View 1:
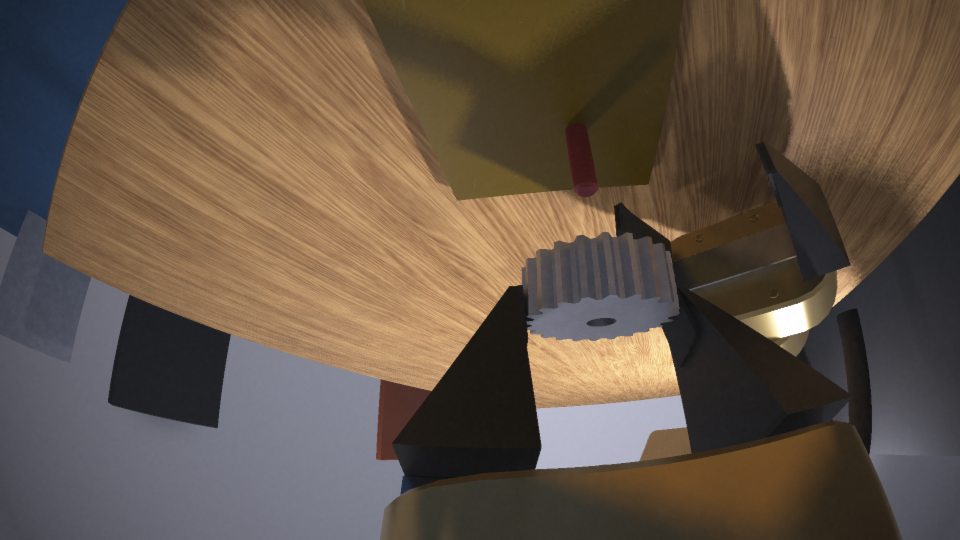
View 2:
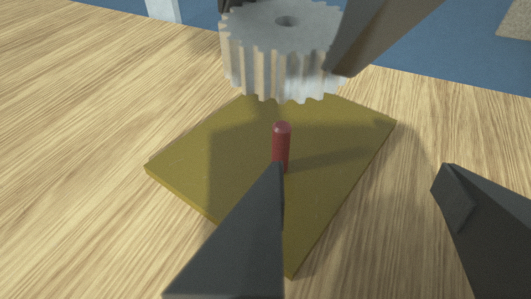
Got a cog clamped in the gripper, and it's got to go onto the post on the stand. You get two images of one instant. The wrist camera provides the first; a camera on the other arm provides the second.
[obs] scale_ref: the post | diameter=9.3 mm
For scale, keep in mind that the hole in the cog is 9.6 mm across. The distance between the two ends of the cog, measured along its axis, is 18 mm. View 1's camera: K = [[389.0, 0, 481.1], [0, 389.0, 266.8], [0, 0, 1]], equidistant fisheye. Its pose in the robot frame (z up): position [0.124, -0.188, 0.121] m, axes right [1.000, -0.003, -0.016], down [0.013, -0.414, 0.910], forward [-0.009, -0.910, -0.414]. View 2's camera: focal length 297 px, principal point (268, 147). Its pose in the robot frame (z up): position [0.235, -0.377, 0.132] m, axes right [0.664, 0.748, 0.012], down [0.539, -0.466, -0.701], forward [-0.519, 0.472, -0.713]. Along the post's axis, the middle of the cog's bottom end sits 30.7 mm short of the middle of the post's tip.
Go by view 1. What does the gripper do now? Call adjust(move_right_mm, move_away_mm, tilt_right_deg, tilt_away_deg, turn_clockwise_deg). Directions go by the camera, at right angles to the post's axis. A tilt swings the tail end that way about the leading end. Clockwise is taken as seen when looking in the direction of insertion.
adjust(0.0, 0.1, 0, 0, 0)
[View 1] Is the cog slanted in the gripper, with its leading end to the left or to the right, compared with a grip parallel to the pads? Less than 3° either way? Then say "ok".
ok
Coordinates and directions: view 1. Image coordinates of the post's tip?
(586, 192)
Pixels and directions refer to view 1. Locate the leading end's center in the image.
(596, 269)
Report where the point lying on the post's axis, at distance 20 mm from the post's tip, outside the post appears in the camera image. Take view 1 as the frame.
(593, 240)
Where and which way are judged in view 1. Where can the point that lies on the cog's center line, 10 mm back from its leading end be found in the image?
(599, 298)
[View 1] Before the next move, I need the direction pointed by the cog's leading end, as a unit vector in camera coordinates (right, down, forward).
[0.02, -0.91, 0.41]
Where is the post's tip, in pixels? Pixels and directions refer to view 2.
(282, 124)
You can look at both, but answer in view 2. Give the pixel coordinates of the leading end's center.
(285, 66)
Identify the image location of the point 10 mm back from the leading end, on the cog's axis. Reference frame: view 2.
(287, 42)
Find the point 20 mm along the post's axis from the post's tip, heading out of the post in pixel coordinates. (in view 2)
(284, 89)
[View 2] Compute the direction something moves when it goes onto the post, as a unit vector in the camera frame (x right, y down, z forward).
[-0.01, 0.70, 0.71]
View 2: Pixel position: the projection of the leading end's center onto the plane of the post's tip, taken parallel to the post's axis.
(282, 124)
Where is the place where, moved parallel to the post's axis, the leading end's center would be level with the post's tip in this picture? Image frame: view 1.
(586, 192)
